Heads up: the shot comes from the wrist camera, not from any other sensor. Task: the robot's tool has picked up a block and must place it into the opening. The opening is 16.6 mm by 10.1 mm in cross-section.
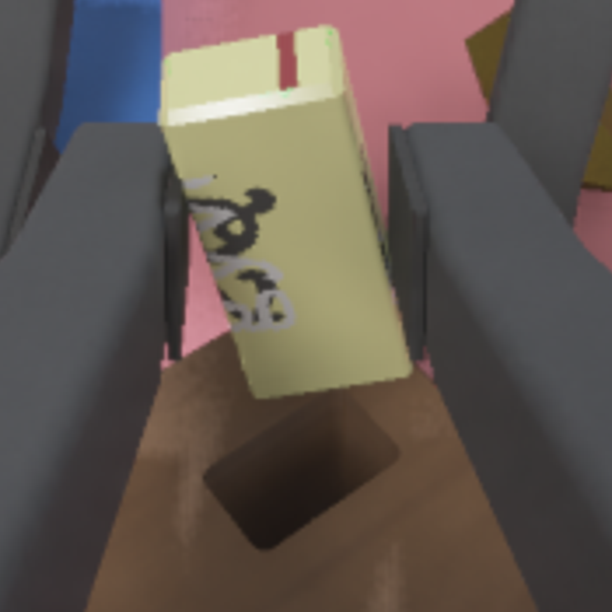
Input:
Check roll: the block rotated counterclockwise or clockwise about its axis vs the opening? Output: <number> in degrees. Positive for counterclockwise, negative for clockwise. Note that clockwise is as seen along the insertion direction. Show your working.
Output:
Across its leading end, its midline runs from [262, 365] to [400, 343]
Matched to the opening, that would run from [275, 398] to [384, 312]
So it's rolled about 35° clockwise
Answer: -35
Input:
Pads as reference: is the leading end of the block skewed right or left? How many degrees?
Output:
12° right
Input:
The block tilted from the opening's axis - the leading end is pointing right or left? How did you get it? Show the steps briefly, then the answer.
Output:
Leading end at [331, 354]
30 mm back along its center line: [267, 132]
If it were straight, that would be at [328, 121]
The difference has a component of 62.0 px left
At about 11.53 px/mm, that's 62.0 / 11.53 = 5.4 mm
Its back end leans asin(5.4 / 30) = 10° that way, so its leading end points right
Answer: Right
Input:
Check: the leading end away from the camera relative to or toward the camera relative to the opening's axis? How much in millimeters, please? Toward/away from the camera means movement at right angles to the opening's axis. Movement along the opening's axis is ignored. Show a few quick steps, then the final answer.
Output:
Leading end at [331, 354], opening at [302, 464]
Gap along the axis ≈ 2.5 mm
Pushed straight in, it lands at [331, 371]
Its miss has a component of 92.8 px away from the camera
Scale that way ≈ 9.07 px/mm
Offset = 92.8 / 9.07 = 10.2 mm
Answer: 10.2 mm away
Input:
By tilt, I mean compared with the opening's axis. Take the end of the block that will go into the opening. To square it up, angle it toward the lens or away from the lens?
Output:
Toward the lens
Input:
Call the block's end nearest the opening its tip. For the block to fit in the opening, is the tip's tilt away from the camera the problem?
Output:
Yes
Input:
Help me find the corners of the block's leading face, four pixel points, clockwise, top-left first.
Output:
[261, 334], [396, 313], [404, 375], [263, 396]
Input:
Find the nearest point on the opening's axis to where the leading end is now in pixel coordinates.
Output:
[301, 447]
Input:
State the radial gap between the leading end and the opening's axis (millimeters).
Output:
10.6
